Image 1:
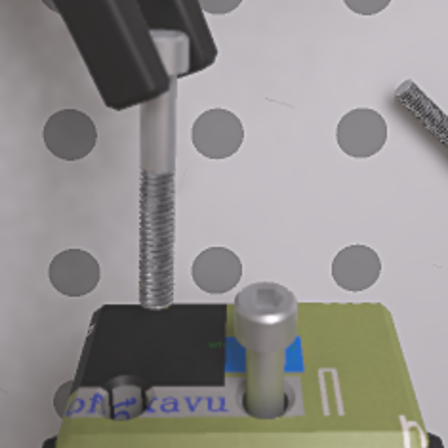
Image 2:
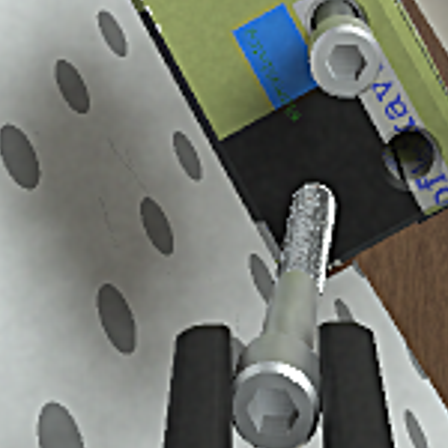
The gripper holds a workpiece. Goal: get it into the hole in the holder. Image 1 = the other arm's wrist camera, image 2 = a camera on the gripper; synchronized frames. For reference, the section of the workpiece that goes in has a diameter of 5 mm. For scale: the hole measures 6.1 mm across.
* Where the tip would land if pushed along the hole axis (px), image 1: (157,335)
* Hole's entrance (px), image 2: (410,158)

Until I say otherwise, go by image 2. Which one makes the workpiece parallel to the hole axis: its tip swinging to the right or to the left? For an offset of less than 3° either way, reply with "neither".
Left

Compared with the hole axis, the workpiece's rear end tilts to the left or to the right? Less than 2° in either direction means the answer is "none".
Left
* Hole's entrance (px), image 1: (124,397)
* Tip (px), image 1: (156,301)
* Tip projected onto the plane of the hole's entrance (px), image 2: (312,182)

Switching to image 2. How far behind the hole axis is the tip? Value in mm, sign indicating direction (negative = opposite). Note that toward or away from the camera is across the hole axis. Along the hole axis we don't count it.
0.3

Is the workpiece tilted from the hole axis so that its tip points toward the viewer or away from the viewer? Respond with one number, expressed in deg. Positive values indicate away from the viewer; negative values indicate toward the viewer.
0
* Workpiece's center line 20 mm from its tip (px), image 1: (157,164)
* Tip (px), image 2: (314,203)
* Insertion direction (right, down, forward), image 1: [0.01, 0.95, 0.32]
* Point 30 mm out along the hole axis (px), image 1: (110,188)

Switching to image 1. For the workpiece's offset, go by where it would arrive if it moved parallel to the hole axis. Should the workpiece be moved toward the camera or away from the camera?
toward the camera

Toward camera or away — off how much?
11.0 mm away from the camera.

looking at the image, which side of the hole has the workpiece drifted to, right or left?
right

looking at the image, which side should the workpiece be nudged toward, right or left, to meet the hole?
left
